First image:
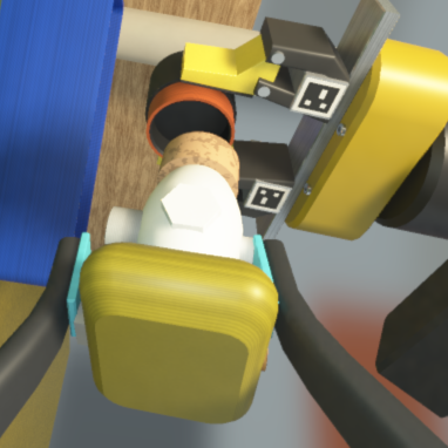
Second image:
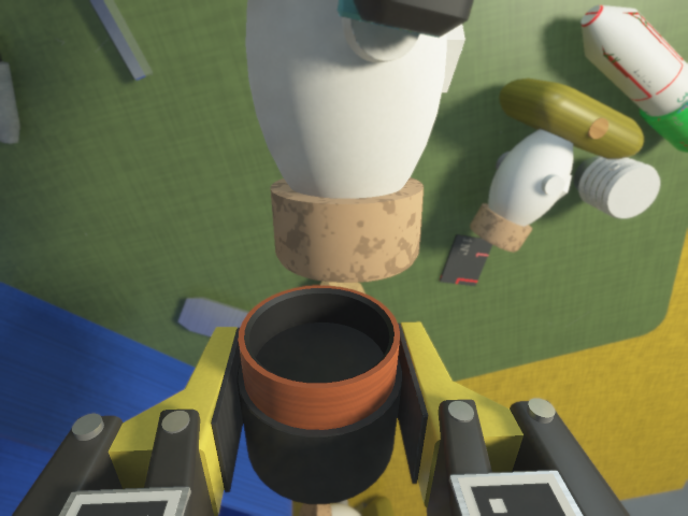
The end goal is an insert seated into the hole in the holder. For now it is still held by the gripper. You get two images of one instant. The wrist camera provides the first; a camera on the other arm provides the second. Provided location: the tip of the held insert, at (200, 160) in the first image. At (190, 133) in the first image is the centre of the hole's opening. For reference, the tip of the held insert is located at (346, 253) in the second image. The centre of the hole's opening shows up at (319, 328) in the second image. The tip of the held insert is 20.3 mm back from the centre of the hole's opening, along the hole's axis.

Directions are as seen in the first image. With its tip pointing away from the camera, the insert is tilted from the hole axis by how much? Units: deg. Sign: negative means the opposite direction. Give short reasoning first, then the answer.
If it were straight, the insert would be seen about 43° from end-on
It's seen about 42° from end-on
Its rear end leans 43 - 42 = 1° closer to the camera, so its tip points farther from the camera
Answer: +1

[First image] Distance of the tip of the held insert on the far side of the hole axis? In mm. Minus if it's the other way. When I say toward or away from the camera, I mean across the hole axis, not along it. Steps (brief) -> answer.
The first image: tip at (200, 160), hole at (190, 133)
The second image: tip at (346, 253), hole at (319, 328)
Let g be the gap along the axis, d the offset away from the first image's camera, and s the offset to the right in the first image
s ≈ 4.1 mm
In the first image it looks 9.3 mm out along the axis: 0.64 g + 0.77 d - 0.01 s = 9.3
In the second image it looks 14.2 mm out along the axis: 0.78 g - 0.15 d - 0.6 s = 14.2
Solving: g = 20.4 mm, d = -4.8 mm
Answer: -4.8
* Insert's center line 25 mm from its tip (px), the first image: (192, 213)
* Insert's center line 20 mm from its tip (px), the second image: (346, 146)
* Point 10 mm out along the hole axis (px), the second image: (319, 290)
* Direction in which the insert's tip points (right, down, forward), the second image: [0.01, 0.92, 0.39]
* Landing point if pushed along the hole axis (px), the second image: (344, 335)
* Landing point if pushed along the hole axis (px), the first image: (200, 125)
